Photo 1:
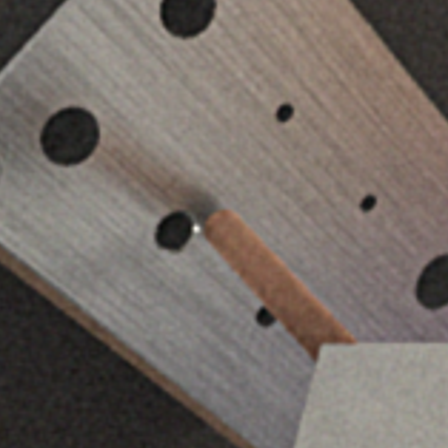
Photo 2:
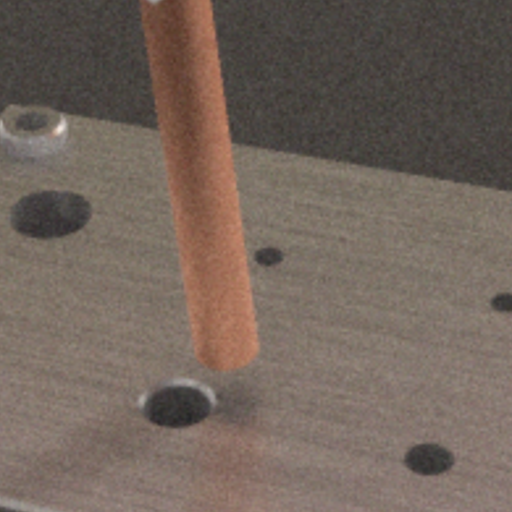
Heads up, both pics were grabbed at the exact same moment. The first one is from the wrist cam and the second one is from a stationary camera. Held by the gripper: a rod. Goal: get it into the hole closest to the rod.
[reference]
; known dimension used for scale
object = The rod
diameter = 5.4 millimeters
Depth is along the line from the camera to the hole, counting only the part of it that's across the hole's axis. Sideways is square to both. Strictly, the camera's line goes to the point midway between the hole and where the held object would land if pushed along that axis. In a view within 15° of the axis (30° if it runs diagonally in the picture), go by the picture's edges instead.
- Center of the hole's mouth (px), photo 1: (176, 232)
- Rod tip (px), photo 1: (222, 227)
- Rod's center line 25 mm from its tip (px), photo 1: (305, 318)
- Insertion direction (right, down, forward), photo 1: [-0.55, -0.44, 0.71]
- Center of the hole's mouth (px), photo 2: (177, 402)
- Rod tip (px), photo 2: (226, 348)
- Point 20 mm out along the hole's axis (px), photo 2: (159, 205)
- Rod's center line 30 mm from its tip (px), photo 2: (183, 60)
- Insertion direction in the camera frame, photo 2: [0.11, 0.88, 0.46]
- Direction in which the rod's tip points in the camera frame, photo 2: [0.16, 0.84, 0.51]
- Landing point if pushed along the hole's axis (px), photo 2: (228, 377)
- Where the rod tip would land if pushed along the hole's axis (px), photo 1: (211, 218)

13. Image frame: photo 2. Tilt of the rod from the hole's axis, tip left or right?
Right

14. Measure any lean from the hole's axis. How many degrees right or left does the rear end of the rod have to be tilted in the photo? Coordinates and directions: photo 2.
3.1° right.

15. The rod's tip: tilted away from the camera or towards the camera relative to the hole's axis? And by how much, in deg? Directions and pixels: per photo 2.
Away, 4.2°

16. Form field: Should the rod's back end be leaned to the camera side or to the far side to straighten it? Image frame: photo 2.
The back end should be leaned 4.2° to the far side.

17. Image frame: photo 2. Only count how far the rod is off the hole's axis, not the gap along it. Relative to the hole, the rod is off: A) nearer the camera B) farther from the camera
B

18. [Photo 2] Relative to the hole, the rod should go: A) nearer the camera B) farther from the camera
A
